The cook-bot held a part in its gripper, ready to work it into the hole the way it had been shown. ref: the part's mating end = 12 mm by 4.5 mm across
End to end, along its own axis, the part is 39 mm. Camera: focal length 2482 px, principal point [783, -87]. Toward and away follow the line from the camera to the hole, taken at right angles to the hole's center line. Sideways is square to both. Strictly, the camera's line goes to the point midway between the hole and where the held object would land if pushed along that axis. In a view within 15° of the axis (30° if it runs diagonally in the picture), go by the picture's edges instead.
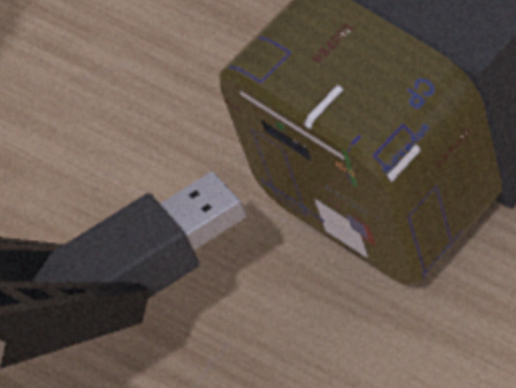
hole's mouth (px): [286, 140]
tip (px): [230, 193]
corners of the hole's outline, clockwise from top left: [260, 118], [307, 148], [312, 162], [265, 132]
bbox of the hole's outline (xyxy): [260, 118, 312, 162]
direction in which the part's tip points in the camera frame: [0.78, -0.50, 0.38]
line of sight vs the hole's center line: 72°
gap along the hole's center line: 15.2 mm
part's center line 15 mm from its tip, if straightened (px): [175, 249]
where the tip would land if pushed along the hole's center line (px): [283, 137]
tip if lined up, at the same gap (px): [232, 196]
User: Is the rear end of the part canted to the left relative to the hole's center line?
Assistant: yes
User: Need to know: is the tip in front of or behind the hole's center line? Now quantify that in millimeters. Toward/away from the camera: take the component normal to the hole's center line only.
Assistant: 0.3 mm in front
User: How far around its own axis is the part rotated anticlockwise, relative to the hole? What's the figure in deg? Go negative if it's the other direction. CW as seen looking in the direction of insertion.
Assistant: 16
